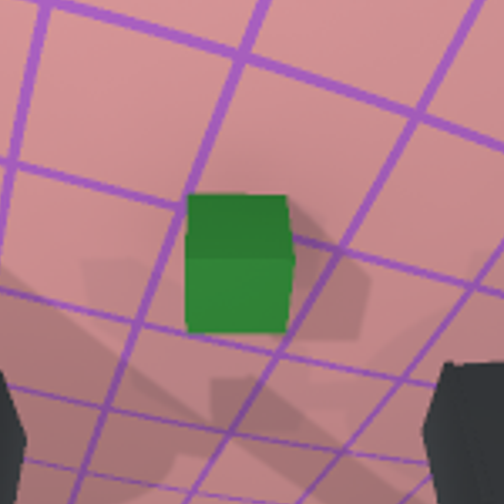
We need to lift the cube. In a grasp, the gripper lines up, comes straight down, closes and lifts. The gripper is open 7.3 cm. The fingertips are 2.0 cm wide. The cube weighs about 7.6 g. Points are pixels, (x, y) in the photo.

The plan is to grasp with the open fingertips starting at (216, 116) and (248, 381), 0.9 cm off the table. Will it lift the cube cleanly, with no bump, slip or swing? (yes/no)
yes
